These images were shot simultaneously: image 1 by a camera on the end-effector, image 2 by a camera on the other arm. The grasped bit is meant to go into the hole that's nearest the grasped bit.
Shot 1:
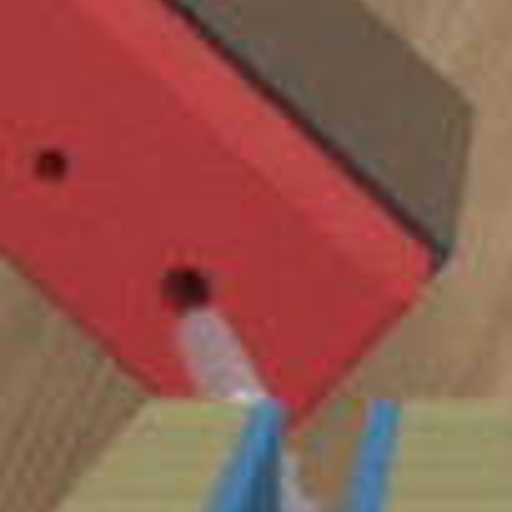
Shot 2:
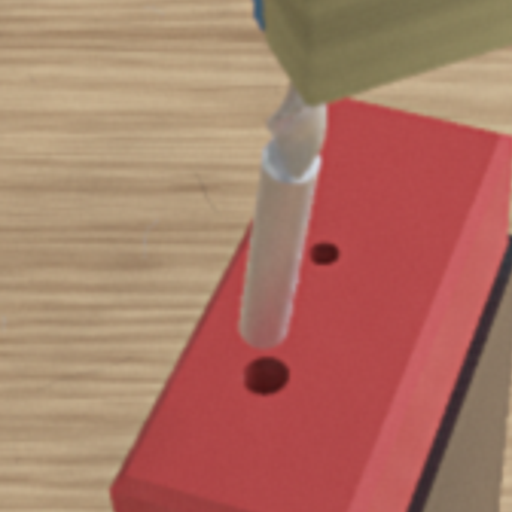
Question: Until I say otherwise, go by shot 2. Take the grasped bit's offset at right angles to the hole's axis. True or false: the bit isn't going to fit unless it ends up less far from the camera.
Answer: False

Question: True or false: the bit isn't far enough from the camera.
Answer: True

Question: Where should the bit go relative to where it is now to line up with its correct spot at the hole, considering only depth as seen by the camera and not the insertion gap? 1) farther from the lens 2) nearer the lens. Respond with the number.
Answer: 1

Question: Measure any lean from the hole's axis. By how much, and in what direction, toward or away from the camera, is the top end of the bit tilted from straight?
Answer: 14° toward the camera

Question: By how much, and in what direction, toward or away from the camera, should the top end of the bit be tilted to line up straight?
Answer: 14° away from the camera

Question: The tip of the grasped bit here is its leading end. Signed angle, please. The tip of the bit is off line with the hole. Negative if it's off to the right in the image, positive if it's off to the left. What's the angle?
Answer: 6°

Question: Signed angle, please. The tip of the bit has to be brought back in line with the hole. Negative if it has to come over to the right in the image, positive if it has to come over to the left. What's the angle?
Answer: -6°

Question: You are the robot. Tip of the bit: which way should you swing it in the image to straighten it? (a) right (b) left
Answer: a
